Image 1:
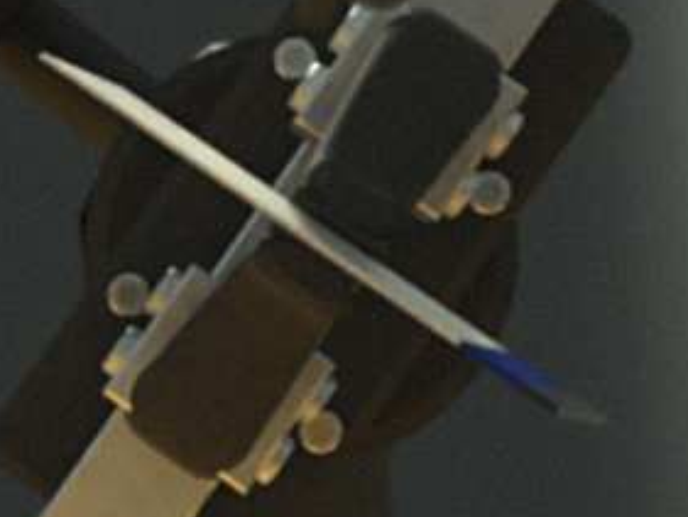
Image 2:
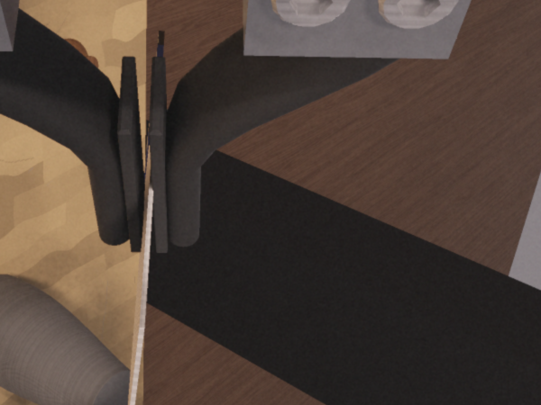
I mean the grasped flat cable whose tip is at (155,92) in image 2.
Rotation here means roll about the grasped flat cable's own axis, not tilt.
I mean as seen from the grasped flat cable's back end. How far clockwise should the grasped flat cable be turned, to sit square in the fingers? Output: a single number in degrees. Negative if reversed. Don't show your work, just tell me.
-6

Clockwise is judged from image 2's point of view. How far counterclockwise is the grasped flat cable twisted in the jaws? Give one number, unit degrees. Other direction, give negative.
-6

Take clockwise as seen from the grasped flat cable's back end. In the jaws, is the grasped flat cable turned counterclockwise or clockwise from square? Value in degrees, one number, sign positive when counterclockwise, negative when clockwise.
-6
